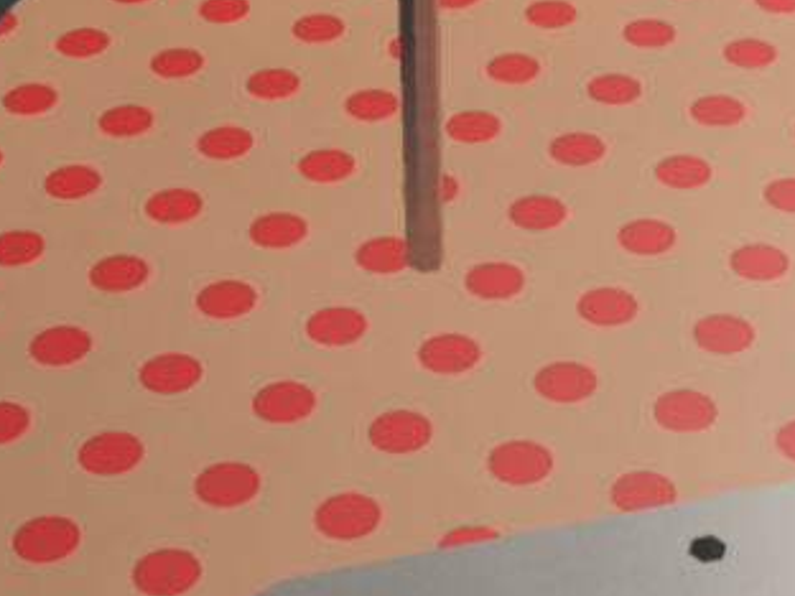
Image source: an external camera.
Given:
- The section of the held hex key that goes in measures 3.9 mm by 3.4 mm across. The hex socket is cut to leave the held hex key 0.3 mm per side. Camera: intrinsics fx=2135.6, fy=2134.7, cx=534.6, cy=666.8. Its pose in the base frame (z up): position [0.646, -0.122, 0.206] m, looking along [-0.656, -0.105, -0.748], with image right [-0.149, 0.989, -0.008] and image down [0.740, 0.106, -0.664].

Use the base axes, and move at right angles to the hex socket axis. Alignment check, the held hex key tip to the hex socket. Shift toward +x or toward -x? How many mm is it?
1.0 mm +x
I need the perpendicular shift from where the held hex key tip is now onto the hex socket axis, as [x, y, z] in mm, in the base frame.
[1.0, 30.3, 0.0]
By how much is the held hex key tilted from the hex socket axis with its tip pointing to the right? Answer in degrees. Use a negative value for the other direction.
-1.2
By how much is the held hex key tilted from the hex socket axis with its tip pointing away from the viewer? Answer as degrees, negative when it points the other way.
-5.3
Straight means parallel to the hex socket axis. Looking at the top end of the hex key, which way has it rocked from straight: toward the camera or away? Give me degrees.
Away from the camera, 5.3°
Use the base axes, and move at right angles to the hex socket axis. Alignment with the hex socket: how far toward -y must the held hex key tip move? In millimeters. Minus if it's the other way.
-30.3
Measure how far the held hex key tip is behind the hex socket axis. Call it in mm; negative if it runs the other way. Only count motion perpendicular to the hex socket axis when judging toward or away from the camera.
5.0
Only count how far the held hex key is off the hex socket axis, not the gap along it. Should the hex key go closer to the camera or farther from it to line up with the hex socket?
Closer
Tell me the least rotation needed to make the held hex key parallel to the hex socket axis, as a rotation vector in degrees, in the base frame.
[0, 5, 0]
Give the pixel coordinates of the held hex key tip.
(425, 264)
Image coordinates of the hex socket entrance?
(707, 548)
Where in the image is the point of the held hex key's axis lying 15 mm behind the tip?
(422, 129)
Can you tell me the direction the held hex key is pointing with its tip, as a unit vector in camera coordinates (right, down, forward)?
[-0.01, 0.73, 0.68]
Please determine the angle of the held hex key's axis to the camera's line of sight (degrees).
57.6
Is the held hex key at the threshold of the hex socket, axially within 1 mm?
no
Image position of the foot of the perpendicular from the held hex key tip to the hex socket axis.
(726, 296)
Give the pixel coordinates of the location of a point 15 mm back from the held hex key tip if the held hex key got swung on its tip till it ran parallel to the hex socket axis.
(418, 137)
